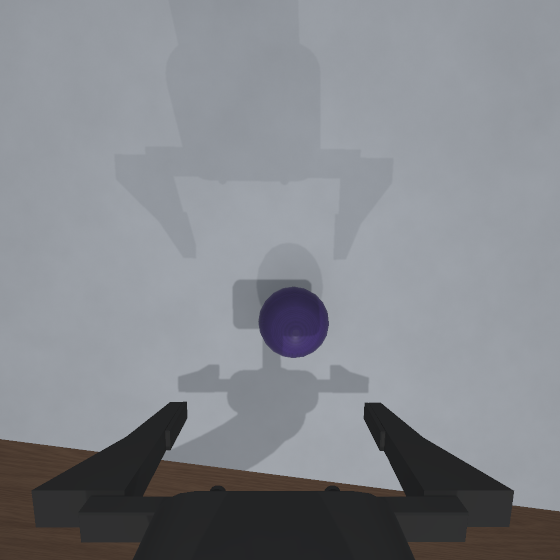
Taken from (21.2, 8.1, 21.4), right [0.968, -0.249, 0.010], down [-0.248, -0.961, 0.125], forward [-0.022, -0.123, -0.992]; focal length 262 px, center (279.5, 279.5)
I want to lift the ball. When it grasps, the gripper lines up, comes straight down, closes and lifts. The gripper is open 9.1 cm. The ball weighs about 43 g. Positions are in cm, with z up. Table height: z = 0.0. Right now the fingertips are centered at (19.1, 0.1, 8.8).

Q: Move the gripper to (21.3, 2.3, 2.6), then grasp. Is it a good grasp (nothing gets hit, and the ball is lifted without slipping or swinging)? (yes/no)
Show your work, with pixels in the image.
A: Open fingertips: (236, 323) and (359, 324)
Their height above the table: 2.6 cm
Way in: clear.
The fingers overlap it by 2.5 cm from their tips.
Width at the pads: 5.1 cm
Once gripped, the pads press on it about 5° from head-on.
Weight: about 43 g
Center of mass: (293, 321), 0.1 cm horizontally from the middle of where it's gripped
The pads can hold that.
Answer: yes

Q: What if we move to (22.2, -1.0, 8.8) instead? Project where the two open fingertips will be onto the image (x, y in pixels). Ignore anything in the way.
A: (251, 414) and (426, 415)

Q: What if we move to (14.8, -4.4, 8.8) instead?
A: (135, 504) and (304, 504)

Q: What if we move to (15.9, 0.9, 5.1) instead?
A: (157, 374) and (296, 375)

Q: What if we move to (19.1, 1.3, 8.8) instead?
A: (180, 388) and (358, 389)
